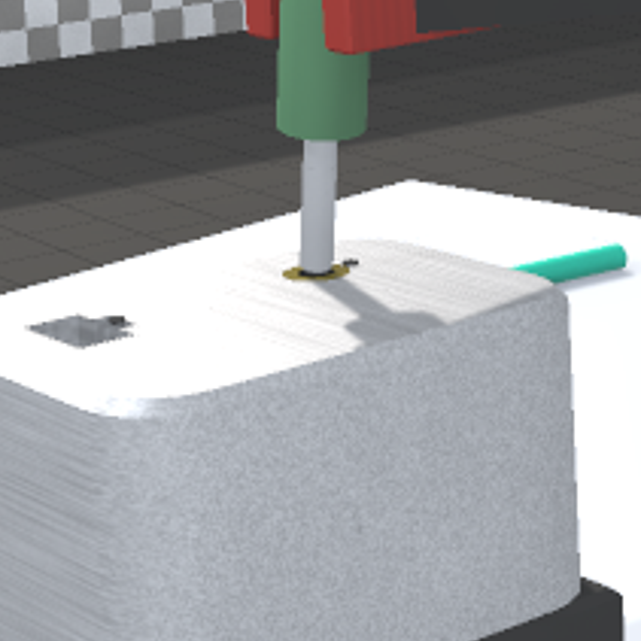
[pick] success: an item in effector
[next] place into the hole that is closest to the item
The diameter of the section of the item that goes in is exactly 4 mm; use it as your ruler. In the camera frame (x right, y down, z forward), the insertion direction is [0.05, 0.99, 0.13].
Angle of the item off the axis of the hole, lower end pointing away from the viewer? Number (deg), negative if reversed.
8
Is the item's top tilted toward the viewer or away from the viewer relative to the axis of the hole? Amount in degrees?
Toward, 8°
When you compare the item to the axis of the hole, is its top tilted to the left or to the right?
Right
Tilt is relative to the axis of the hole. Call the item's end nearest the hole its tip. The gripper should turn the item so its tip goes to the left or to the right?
So the tip goes to the right.
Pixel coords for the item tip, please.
(316, 269)
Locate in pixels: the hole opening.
(316, 272)
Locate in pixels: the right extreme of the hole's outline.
(335, 271)
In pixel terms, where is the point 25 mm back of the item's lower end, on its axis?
(323, 69)
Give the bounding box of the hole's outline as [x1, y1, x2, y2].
[297, 267, 335, 277]
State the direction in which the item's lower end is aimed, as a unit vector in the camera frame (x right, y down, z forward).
[-0.05, 0.96, 0.26]
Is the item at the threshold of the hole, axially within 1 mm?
Yes
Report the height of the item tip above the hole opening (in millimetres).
0 mm
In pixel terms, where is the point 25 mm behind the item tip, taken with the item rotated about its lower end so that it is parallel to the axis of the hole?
(304, 62)
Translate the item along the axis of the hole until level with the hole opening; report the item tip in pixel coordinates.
(316, 272)
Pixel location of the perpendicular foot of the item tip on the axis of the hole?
(316, 269)
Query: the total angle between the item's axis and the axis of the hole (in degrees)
9°
